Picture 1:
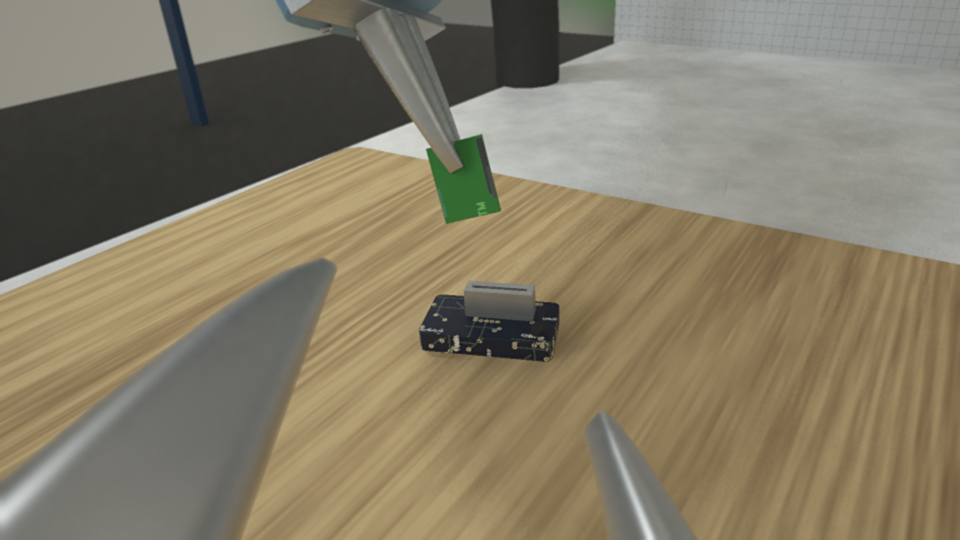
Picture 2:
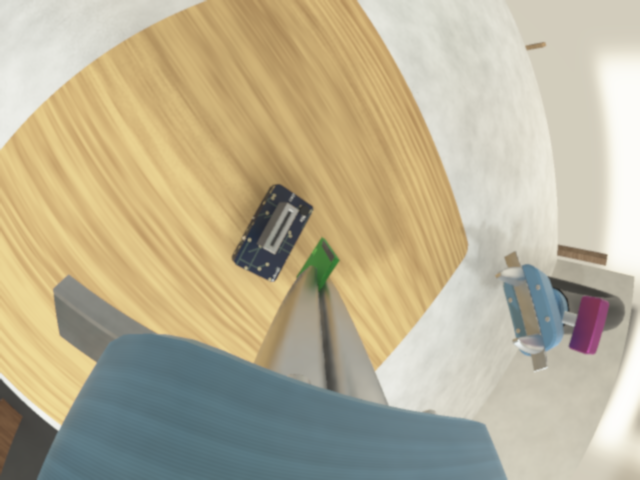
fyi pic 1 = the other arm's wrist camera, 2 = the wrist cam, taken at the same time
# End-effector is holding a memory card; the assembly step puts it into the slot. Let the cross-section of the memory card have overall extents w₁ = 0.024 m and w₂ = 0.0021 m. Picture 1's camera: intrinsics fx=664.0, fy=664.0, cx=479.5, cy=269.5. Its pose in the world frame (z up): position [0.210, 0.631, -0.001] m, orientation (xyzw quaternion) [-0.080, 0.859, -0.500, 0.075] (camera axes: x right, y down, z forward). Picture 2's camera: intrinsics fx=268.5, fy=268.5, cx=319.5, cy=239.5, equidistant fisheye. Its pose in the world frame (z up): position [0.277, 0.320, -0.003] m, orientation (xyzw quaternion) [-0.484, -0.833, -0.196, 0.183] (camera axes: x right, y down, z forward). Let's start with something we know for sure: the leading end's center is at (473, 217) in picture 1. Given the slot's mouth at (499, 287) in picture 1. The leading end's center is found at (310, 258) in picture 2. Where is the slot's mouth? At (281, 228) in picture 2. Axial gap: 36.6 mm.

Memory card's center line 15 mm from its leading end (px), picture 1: (464, 182)
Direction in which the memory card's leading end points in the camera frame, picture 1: [0.25, 0.95, 0.19]
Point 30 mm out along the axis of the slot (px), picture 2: (303, 235)
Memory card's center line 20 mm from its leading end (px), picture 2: (316, 273)
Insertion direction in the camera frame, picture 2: [-0.49, -0.15, 0.86]
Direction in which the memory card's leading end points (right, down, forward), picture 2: [-0.16, -0.26, 0.95]
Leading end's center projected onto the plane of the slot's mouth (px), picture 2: (282, 245)
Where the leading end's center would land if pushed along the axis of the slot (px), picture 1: (477, 293)
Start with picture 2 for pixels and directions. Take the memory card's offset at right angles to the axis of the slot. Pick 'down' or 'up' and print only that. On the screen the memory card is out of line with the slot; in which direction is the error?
down
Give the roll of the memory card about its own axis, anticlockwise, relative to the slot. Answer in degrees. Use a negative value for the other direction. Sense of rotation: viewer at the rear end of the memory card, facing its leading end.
1
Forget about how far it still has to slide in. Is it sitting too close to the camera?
No
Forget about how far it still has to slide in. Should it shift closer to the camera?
Yes
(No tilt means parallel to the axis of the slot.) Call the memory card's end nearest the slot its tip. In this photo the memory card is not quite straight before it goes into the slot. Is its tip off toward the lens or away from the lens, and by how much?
Away from the lens, 17°
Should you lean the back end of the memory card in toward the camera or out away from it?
away
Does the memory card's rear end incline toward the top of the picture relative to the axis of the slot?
No
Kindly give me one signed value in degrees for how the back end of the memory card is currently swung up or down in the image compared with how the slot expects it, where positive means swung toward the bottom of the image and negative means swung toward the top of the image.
+13°
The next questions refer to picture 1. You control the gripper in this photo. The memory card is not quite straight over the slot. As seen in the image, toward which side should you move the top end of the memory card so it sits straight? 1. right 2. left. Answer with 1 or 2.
1
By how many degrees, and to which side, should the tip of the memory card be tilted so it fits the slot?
12° to the left
